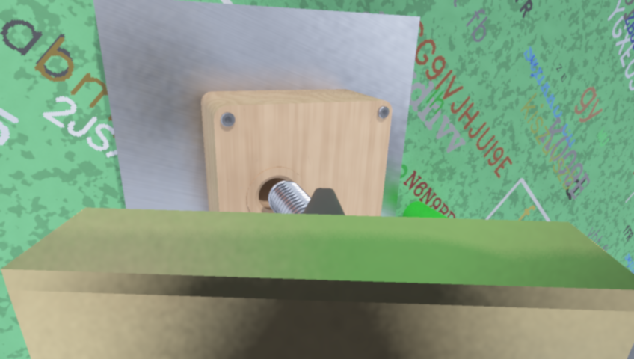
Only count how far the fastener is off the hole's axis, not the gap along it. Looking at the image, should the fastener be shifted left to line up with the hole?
Yes
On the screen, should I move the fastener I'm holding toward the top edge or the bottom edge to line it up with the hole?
bottom
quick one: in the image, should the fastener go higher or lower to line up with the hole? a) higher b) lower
b
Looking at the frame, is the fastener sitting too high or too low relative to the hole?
Too high
